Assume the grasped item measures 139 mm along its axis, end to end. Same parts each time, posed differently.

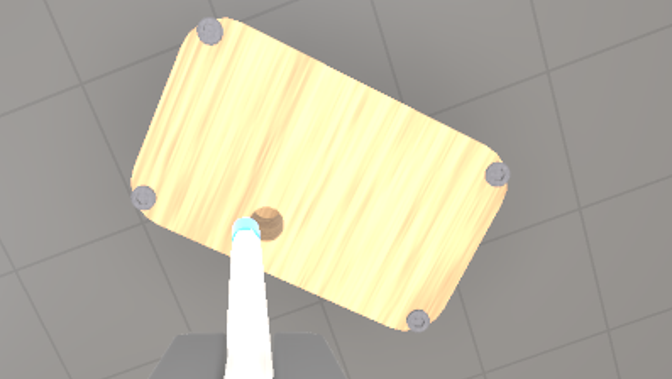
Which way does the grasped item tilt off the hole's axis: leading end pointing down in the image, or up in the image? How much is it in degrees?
up, 2.5 degrees

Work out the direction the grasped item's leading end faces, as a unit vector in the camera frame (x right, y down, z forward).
[-0.08, -0.35, 0.93]

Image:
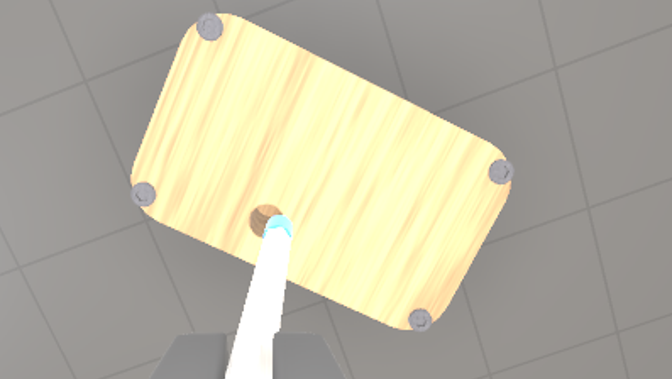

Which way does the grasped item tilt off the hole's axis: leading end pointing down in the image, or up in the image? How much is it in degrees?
up, 3.1 degrees

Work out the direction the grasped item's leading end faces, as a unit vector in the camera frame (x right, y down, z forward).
[0.02, -0.36, 0.93]

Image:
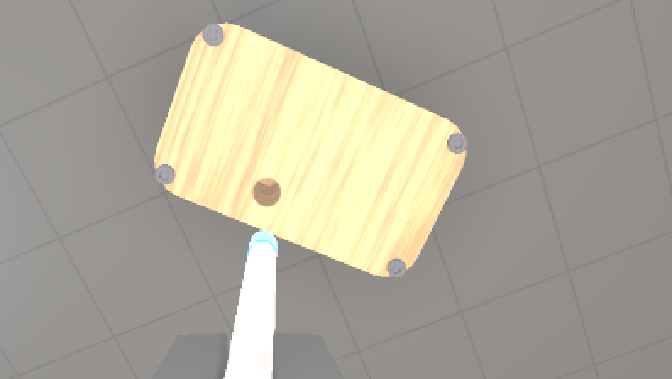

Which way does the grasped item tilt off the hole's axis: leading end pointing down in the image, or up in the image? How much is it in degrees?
down, 3.5 degrees

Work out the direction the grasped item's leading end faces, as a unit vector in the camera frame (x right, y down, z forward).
[-0.03, -0.31, 0.95]

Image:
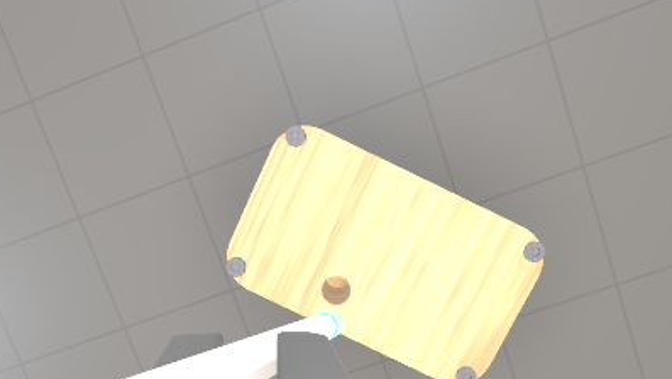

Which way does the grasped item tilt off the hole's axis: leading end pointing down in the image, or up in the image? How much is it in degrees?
down, 7.7 degrees

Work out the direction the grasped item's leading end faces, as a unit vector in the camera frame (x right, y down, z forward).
[0.18, -0.06, 0.98]

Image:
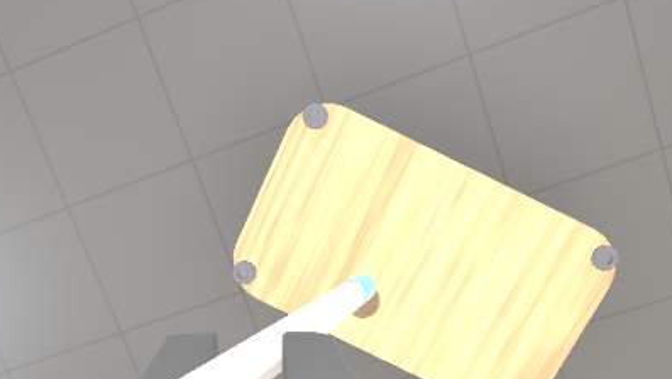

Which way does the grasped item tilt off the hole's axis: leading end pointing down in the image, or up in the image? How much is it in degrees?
down, 3.8 degrees

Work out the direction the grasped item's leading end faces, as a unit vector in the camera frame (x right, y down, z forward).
[0.27, -0.18, 0.95]

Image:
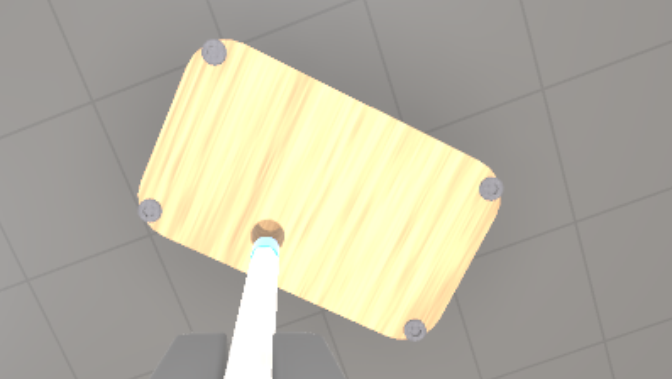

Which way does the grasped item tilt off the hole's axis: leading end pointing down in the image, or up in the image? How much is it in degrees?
0.0 degrees

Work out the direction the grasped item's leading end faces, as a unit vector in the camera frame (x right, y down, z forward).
[-0.02, -0.30, 0.96]

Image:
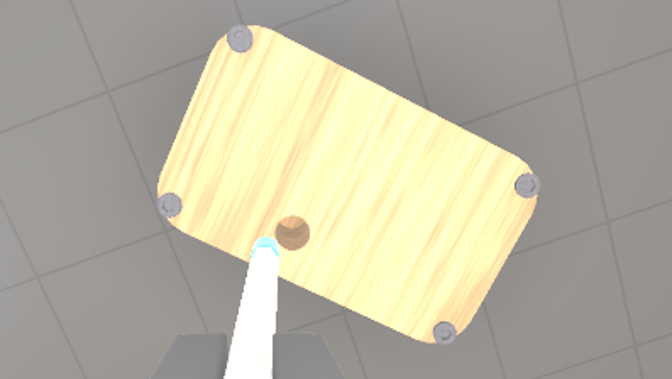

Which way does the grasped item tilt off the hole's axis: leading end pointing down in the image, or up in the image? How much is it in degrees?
0.0 degrees

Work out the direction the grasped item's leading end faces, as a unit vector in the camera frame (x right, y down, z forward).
[-0.02, -0.30, 0.96]

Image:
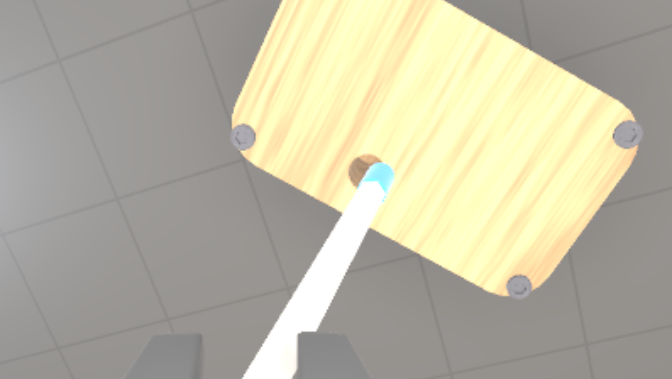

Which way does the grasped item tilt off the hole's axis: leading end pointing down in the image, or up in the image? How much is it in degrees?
up, 7.0 degrees

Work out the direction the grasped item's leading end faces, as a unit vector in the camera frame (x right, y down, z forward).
[0.27, -0.50, 0.82]
